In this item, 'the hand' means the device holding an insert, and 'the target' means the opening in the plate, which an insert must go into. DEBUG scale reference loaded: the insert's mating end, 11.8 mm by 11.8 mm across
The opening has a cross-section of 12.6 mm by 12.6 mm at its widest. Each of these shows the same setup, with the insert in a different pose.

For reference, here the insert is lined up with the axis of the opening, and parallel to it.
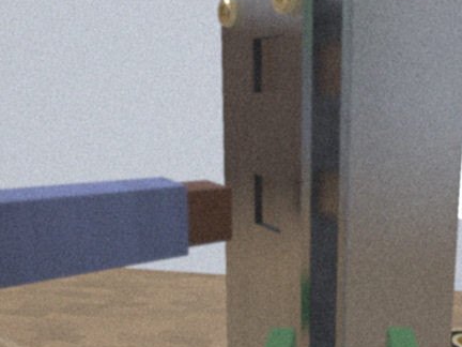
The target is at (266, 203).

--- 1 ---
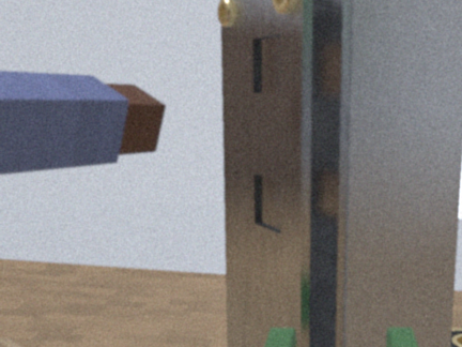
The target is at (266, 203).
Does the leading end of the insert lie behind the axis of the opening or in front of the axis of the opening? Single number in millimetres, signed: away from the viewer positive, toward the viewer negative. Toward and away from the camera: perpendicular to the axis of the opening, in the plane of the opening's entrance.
15.0
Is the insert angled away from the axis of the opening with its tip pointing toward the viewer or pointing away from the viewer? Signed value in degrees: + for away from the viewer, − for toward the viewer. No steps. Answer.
18
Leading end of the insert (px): (146, 118)
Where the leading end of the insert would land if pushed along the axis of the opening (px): (232, 117)
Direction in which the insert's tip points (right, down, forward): [0.56, -0.13, 0.82]

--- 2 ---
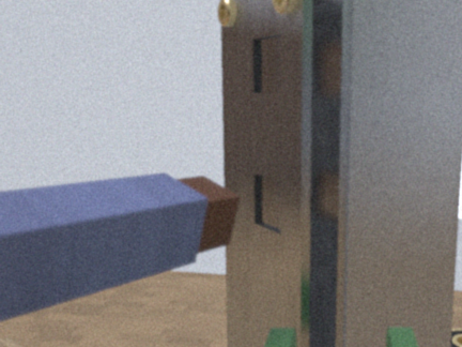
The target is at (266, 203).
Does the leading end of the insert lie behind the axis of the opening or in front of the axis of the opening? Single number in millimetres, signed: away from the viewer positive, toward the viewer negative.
0.1
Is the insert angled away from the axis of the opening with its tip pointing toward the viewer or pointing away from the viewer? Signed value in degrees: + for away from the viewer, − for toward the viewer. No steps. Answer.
18
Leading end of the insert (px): (218, 209)
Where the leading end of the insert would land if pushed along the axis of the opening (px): (266, 203)
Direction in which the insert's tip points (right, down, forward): [0.56, -0.12, 0.82]

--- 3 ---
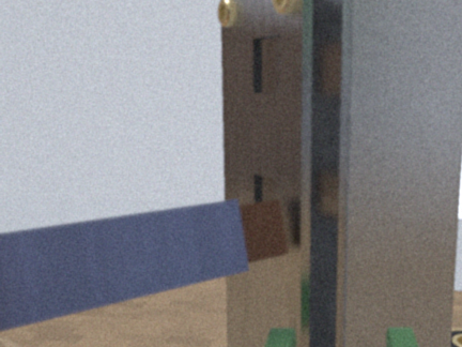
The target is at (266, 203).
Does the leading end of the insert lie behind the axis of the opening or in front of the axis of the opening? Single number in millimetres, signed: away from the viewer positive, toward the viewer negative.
-7.3
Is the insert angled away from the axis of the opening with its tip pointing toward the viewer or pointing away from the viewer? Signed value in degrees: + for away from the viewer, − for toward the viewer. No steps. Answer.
0
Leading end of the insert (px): (271, 227)
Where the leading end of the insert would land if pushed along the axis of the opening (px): (286, 225)
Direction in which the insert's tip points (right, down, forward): [0.78, -0.12, 0.62]

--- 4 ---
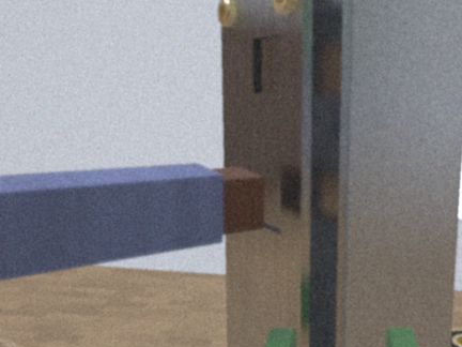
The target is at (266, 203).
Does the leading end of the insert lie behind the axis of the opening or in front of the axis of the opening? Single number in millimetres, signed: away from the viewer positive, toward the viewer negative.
-3.2
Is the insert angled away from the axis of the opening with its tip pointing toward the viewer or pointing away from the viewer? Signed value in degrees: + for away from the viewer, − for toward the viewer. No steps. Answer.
0
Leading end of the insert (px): (252, 196)
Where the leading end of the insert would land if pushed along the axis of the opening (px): (272, 194)
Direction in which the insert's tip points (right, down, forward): [0.78, -0.09, 0.61]
